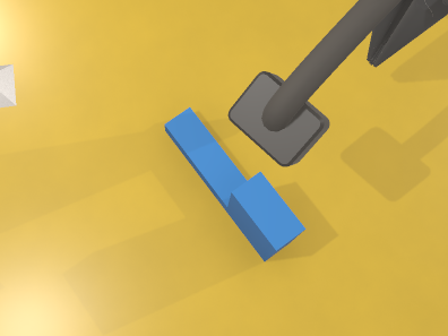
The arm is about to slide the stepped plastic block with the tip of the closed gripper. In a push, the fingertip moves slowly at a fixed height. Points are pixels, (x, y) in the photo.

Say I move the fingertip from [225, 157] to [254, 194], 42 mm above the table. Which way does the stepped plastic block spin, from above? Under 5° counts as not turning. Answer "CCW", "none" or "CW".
none
